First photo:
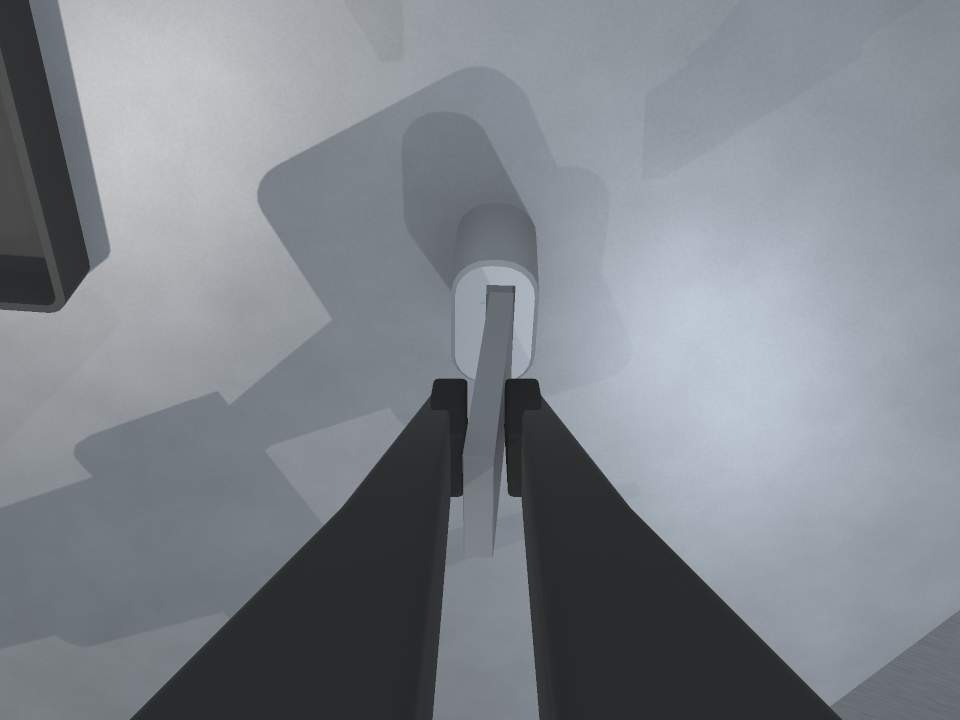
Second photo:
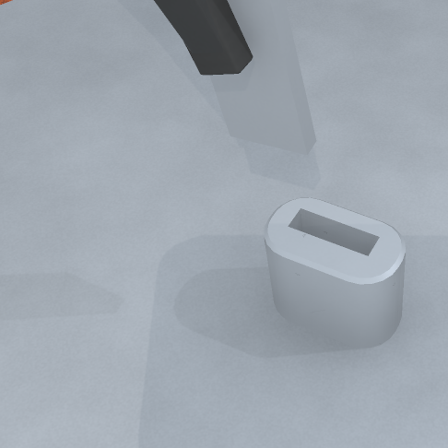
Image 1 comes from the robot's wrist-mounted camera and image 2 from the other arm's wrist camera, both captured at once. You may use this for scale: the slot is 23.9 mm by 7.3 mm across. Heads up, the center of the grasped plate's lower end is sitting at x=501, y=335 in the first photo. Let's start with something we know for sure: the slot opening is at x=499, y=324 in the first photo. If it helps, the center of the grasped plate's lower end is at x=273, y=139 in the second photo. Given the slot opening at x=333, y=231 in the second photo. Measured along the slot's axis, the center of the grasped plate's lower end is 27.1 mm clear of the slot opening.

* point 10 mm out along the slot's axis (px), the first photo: x=499, y=347
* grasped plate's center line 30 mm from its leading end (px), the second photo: x=245, y=39
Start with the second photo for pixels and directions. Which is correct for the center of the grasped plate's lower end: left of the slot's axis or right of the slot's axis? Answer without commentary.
left
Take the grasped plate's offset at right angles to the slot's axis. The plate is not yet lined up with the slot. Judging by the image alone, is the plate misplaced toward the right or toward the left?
Toward the left
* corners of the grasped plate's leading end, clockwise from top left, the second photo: x=240, y=123, x=316, y=141, x=307, y=155, x=230, y=136
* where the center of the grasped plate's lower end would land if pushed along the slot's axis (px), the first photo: x=501, y=272
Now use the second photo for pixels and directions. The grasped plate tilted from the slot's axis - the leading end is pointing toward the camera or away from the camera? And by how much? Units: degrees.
0°
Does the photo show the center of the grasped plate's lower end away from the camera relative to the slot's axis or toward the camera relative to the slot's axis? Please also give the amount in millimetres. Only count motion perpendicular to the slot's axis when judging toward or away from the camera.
away, 8.4 mm
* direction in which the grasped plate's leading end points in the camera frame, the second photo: [0.09, 0.61, 0.79]
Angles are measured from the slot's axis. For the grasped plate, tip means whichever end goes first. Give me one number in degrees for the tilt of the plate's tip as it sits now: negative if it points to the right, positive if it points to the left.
-7°
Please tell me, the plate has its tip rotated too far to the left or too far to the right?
Too far to the right.
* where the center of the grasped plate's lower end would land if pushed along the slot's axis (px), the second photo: x=281, y=212
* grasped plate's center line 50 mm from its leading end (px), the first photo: x=482, y=476
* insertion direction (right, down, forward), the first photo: [0.02, -0.60, 0.80]
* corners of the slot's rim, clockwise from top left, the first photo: x=486, y=284, x=515, y=285, x=511, y=361, x=484, y=360
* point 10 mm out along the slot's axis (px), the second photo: x=332, y=206
